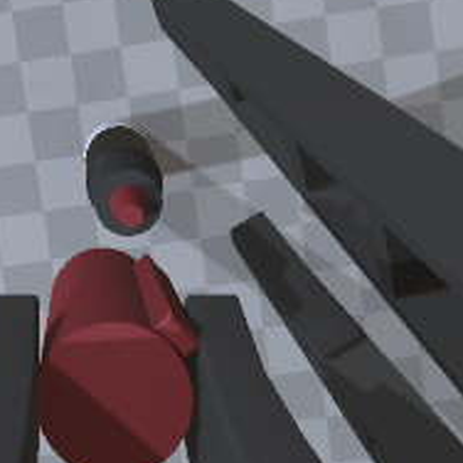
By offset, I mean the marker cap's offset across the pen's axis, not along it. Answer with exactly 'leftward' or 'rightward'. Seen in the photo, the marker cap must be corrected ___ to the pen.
rightward
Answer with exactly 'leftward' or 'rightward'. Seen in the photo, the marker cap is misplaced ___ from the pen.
leftward
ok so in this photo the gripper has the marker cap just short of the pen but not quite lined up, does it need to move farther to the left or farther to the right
farther to the right
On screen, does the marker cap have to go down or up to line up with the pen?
Up
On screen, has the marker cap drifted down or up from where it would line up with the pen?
Down
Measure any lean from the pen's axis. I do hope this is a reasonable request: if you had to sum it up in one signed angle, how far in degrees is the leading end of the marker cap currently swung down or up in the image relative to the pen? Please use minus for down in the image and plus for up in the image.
-6°
